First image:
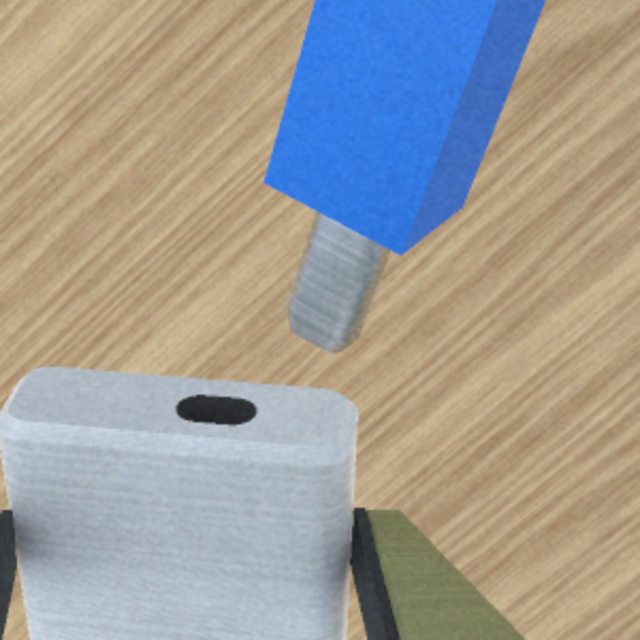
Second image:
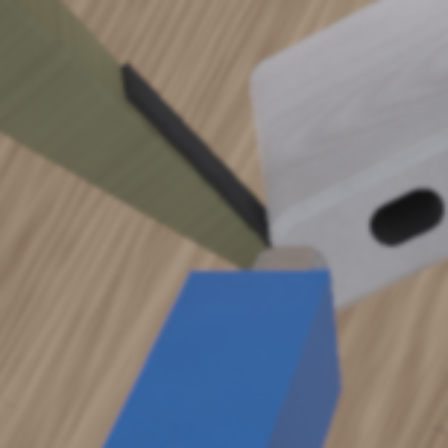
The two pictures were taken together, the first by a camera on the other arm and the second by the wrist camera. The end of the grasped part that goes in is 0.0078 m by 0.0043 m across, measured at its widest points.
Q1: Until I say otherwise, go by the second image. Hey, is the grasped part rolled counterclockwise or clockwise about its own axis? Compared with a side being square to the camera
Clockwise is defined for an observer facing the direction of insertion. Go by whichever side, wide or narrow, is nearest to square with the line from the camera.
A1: counterclockwise

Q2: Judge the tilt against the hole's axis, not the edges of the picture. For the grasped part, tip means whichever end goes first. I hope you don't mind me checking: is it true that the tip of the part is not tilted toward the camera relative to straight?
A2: No

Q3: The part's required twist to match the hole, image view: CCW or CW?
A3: CCW

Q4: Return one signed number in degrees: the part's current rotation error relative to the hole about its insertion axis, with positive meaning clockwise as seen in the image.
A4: 21

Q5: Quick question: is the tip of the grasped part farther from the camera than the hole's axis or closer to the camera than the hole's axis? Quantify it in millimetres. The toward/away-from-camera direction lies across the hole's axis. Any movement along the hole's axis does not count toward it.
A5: closer, 4.2 mm

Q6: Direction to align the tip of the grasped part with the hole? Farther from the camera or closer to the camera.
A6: farther

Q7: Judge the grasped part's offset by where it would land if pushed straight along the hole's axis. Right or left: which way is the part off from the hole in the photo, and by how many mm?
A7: Left, 12.8 mm

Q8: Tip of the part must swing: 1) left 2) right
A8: 1

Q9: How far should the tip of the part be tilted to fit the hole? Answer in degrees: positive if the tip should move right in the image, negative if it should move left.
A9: -15°
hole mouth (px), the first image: (216,409)
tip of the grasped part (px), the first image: (317,335)
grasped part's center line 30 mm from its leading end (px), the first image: (420,35)
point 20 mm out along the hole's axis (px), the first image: (211,239)
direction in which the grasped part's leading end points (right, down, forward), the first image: [-0.24, 0.71, 0.66]
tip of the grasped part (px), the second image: (295,259)
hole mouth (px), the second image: (407,217)
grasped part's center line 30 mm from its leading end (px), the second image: (235,408)
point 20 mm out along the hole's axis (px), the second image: (429,286)
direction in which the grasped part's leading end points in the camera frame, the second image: [0.21, -0.58, 0.79]
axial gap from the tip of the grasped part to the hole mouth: 14.1 mm
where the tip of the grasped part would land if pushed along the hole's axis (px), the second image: (287,212)
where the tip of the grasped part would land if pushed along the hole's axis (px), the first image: (314,455)
